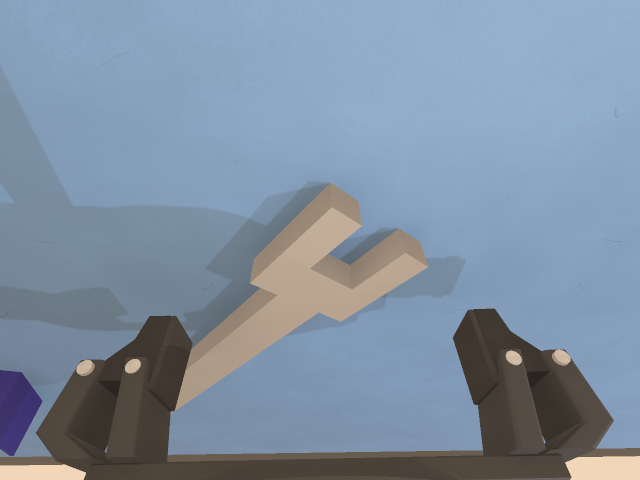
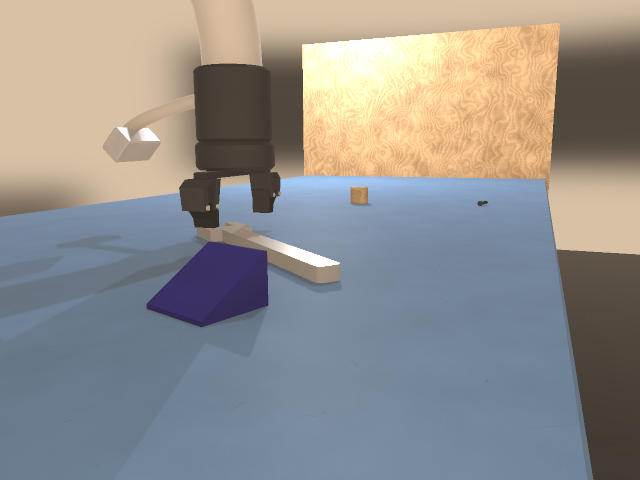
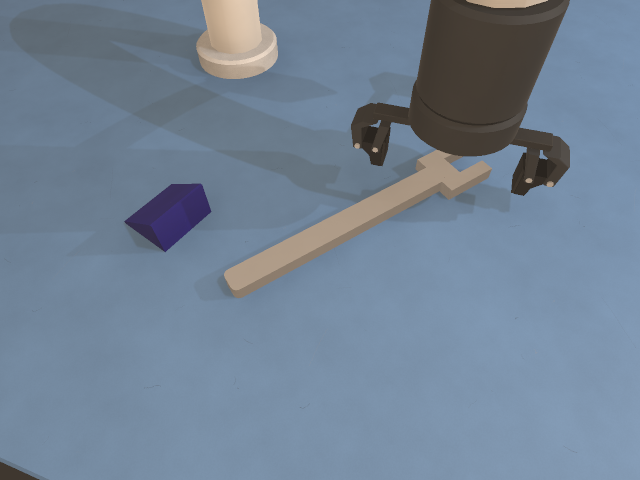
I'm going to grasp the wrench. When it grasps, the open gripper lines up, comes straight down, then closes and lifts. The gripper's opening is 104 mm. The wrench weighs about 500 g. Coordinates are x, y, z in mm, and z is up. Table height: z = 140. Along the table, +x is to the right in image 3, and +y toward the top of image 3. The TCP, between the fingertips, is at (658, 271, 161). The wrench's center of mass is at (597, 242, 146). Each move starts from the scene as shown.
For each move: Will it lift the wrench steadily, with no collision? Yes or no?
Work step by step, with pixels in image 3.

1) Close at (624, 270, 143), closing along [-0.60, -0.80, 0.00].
Open fingertips: (370, 225) and (432, 153)
Their height above the table: 3 mm
Way in: a finger hits the wrench at (440, 148).
Answer: No

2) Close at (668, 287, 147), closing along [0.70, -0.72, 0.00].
Open fingertips: (405, 141) and (504, 200)
Their height above the table: 7 mm
Way in: clear.
The fingers overlap it by 5 mm from their tips.
Width at the pads: 48 mm
Once gripped, the pads press on it about 10° from head-on.
Weight: about 500 g
Center of mass: (374, 210), 83 mm horizontally from the middle of where it's gripped
That's more twist than the pads can resist.
Answer: No

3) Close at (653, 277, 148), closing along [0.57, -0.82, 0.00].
Open fingertips: (396, 143) and (482, 214)
Their height above the table: 8 mm
Way in: clear.
The fingers overlap it by 4 mm from their tips.
Width at the pads: 44 mm
Once gripped, the pads press on it head-on.
Weight: about 500 g
Center of mass: (374, 210), 67 mm horizontally from the middle of where it's gripped
That's more twist than the pads can resist.
Answer: No

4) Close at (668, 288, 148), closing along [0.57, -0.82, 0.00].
Open fingertips: (411, 135) and (497, 204)
Their height above the table: 8 mm
Way in: clear.
The fingers overlap it by 4 mm from their tips.
Width at the pads: 44 mm
Once gripped, the pads press on it head-on.
Weight: about 500 g
Center of mass: (374, 210), 84 mm horizontally from the middle of where it's gripped
That's more twist than the pads can resist.
Answer: No

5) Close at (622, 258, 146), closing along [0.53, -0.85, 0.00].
Open fingertips: (366, 158) and (443, 237)
Their height above the table: 6 mm
Way in: clear.
The fingers overlap it by 6 mm from their tips.
Width at the pads: 19 mm
Once gripped, the pads press on it head-on.
Weight: about 500 g
Center of mass: (374, 210), 30 mm horizontally from the middle of where it's gripped
The pads can hold that.
Answer: Yes

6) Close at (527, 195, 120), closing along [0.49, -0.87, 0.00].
Open fingertips: (261, 232) and (320, 328)
Their height above the table: -20 mm
Way in: a finger hits the table at (268, 212).
Answer: No
